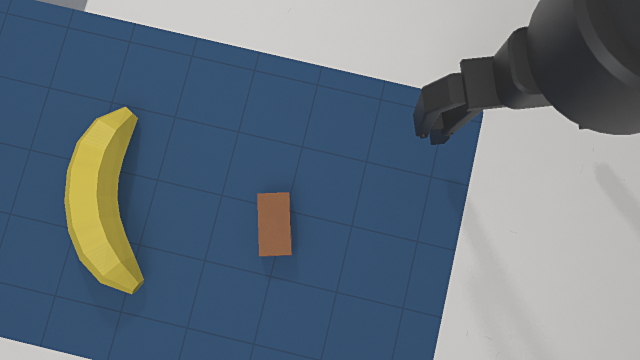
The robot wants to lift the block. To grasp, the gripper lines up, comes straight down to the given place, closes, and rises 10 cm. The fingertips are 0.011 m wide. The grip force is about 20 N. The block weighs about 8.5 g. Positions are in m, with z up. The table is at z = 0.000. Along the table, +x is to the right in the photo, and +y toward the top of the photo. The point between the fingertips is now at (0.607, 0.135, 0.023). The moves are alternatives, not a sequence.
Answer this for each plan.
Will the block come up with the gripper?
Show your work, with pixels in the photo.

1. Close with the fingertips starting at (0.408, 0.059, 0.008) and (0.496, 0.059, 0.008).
Open fingertips: (203, 247) and (338, 248)
Their height above the table: 0.008 m
Way in: clear.
The fingers overlap it by 0.004 m from their tips.
Width at the pads: 0.020 m
Once gripped, the pads press on it head-on.
Weight: about 8.5 g
Center of mass: (274, 224), 0.016 m horizontally from the middle of where it's gripped
The pads can hold that.
Answer: Yes.

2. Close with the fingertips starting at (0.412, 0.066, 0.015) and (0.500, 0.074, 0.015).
Open fingertips: (208, 235) and (344, 224)
Their height above the table: 0.015 m
Way in: clear.
Between the pads: nothing. They close 0.004 m short of it.
Answer: No.
